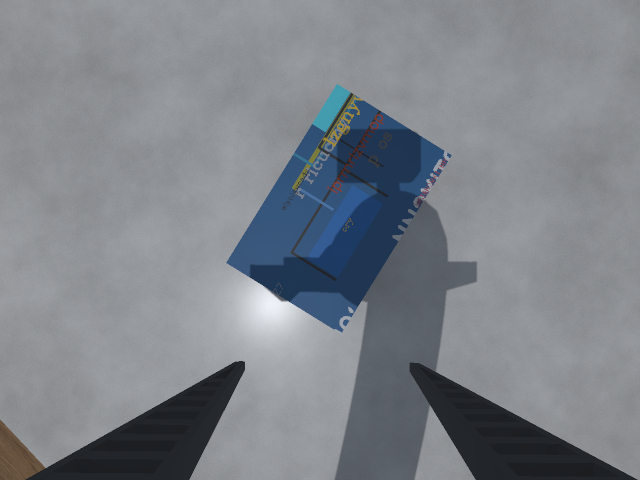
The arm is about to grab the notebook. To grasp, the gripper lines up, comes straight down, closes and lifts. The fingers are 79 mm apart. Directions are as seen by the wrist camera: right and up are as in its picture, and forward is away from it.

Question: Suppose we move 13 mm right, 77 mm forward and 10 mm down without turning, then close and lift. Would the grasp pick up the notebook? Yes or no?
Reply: No

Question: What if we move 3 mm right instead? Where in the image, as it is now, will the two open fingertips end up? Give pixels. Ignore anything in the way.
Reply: (251, 365) and (415, 366)

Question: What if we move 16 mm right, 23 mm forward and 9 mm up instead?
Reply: (283, 333) and (426, 334)
